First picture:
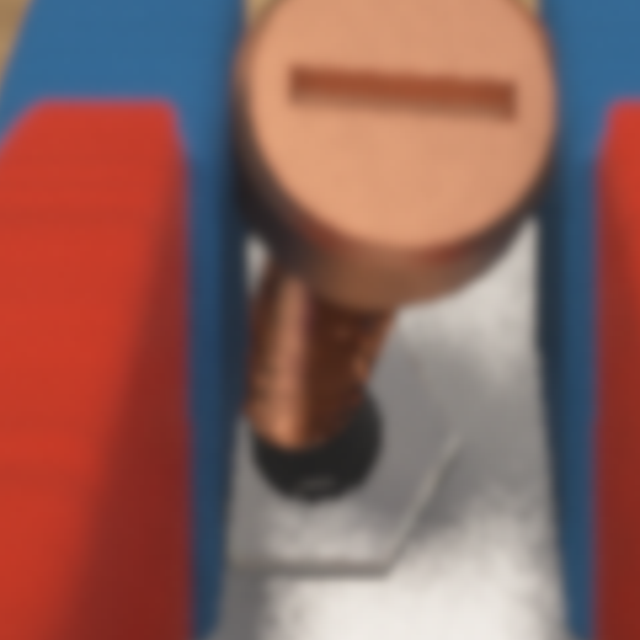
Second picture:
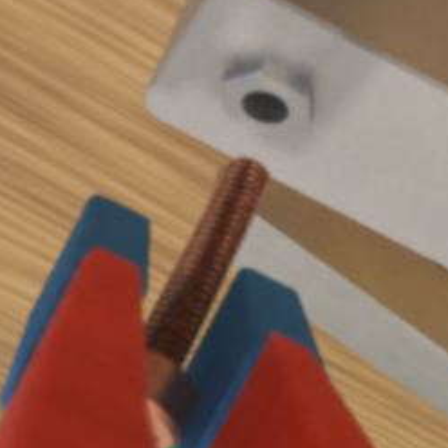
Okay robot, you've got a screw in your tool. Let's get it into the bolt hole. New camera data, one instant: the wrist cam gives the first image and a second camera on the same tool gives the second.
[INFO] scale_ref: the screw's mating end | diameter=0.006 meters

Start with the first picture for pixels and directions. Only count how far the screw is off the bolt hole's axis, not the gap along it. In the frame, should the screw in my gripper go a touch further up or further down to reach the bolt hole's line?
up
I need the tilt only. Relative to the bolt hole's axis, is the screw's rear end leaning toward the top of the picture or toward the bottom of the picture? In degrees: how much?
Down, 1°
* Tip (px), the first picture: (296, 379)
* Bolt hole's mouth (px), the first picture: (315, 433)
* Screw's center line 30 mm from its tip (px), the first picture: (382, 149)
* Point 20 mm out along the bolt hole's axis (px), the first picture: (304, 301)
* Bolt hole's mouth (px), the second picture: (264, 107)
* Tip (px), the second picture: (250, 172)
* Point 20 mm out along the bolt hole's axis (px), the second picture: (225, 229)
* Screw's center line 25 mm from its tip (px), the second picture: (169, 334)
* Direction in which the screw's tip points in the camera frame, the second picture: [0.41, -0.62, 0.66]
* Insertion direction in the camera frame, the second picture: [0.31, -0.70, 0.65]
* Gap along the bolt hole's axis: 11 mm
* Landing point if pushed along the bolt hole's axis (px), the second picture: (270, 107)
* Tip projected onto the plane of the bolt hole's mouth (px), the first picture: (303, 447)
